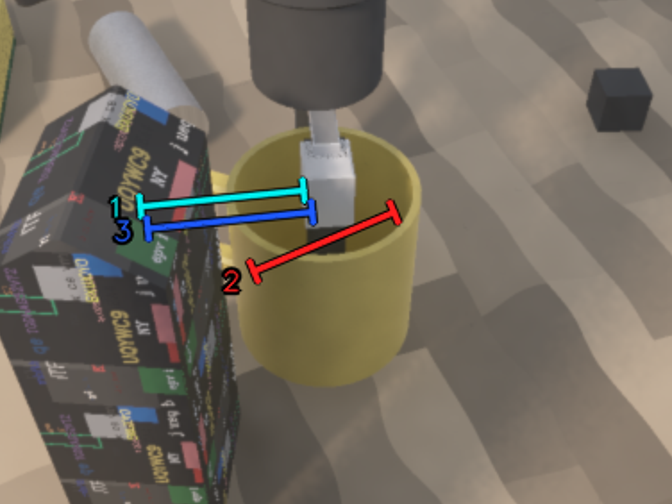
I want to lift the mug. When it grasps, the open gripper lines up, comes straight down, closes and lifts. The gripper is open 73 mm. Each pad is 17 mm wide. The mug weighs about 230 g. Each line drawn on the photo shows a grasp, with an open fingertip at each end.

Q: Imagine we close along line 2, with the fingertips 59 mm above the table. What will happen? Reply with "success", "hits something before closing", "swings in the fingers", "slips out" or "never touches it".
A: hits something before closing
